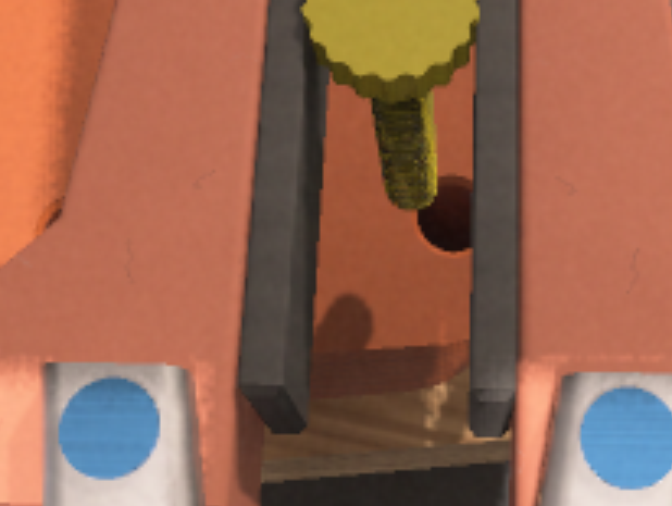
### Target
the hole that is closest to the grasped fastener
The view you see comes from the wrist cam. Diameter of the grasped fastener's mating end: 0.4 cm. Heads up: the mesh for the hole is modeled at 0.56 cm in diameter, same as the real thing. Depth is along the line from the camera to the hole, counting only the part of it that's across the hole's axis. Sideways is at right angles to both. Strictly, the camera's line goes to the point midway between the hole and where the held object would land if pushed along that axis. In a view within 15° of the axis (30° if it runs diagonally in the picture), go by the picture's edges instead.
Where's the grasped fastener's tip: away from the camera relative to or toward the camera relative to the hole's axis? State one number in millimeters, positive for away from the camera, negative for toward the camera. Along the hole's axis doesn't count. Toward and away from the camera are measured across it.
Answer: -2
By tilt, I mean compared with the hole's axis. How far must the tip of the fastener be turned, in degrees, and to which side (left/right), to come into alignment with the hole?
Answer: 10 degrees, left
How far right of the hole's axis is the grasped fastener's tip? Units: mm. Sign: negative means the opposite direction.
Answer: -4
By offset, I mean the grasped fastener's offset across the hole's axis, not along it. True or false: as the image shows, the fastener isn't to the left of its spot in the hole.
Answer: False
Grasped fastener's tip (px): x=411, y=186
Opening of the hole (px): x=453, y=215
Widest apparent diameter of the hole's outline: 71 px
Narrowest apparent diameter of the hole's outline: 67 px
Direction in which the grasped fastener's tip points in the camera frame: [0.00, 0.41, 0.91]
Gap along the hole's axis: 7 mm
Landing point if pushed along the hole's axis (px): x=398, y=213
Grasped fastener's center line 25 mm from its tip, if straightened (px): x=473, y=56
